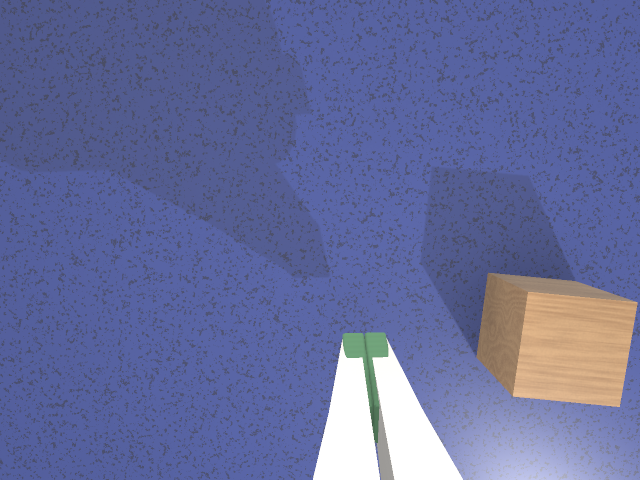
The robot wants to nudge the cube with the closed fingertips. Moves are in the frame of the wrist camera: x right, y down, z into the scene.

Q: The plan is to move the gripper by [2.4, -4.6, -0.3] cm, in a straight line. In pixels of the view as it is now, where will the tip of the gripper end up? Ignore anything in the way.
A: [428, 225]

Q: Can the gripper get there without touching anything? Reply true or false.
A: true

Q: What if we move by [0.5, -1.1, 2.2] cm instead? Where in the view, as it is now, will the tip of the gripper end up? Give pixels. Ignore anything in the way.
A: [370, 310]

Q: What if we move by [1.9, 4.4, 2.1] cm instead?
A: [403, 440]
